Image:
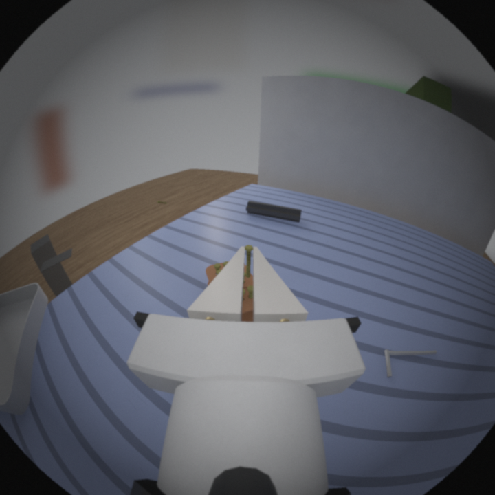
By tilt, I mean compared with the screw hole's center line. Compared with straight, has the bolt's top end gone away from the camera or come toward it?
Away
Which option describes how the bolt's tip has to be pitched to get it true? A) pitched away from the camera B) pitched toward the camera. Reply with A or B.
A
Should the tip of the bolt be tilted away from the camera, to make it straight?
Yes
